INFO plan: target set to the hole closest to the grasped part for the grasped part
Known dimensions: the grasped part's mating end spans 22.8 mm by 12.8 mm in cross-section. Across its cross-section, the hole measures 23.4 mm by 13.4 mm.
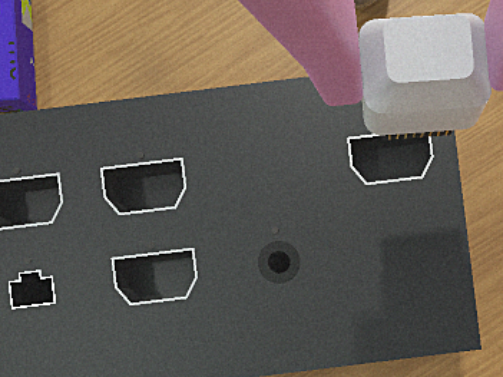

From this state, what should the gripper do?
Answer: Swing the grasped part's back end 3° left, pivoting on its leading end. Move the grasped part 5.7 mm left and 1.2 mm closer to the camera. Then push it straight in.
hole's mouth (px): (391, 157)
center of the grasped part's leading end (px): (414, 111)
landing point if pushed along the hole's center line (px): (410, 153)
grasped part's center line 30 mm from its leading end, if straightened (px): (420, 51)
